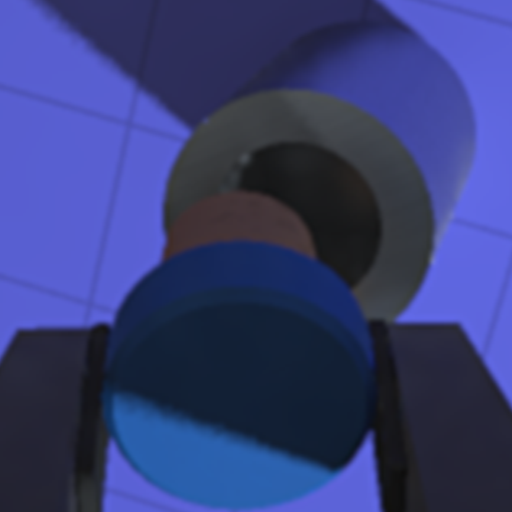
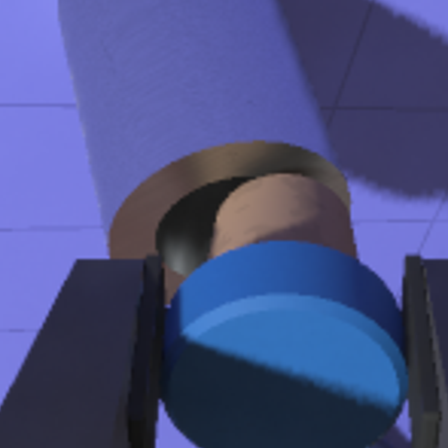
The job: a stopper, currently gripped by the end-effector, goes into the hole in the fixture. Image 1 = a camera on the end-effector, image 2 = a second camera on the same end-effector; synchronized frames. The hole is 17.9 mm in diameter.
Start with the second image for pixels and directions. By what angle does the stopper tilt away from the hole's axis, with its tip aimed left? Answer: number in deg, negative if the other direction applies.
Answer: -11
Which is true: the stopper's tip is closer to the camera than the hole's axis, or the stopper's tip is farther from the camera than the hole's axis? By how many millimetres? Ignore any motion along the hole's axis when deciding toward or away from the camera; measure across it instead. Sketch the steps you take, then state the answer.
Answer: The second image: tip at (283, 230), hole at (231, 230)
The first image: tip at (238, 257), hole at (296, 225)
Let g be the gap along the axis, d the offset away from the second image's camera, and s the offset to the right in the second image
s ≈ 5.7 mm
In the second image it looks 1.6 mm out along the axis: 0.78 g + 0.63 d - 0.02 s = 1.6
In the first image it looks 6.2 mm out along the axis: 0.35 g - 0.68 d + 0.65 s = 6.2
Solving: g = 3.6 mm, d = -1.8 mm
Answer: Closer, 1.8 mm
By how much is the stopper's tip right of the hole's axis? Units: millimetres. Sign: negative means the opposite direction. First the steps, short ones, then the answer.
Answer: Tip at (283, 230), hole at (231, 230)
Gap along the axis ≈ 3.7 mm
Pushed straight in, it lands at (276, 206)
Its miss has a component of 49.7 px right
Scale that way ≈ 8.7 px/mm
Offset = 49.7 / 8.7 = 5.7 mm
Answer: 5.7
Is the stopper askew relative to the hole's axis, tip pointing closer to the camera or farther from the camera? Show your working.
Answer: If it were straight, the stopper would be seen about 52° from end-on
It's seen about 38° from end-on
Its back end leans 52 - 38 = 14° closer to the camera, so its tip points farther from the camera
Answer: Farther
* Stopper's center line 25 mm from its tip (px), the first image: (240, 399)
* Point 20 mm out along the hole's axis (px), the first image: (252, 286)
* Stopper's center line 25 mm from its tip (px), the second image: (283, 385)
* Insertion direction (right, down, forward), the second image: [-0.24, -0.80, 0.56]
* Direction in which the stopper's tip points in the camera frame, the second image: [0.00, -0.68, 0.74]
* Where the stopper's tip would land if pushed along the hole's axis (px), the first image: (246, 247)
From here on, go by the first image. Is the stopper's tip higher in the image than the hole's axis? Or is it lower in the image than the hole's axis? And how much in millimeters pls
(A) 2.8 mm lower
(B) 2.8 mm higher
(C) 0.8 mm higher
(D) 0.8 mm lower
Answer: A
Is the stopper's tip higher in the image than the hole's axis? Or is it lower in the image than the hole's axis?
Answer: Lower
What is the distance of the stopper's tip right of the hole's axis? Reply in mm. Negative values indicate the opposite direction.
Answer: -5.3
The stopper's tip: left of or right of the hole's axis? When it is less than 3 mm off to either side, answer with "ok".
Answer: Left
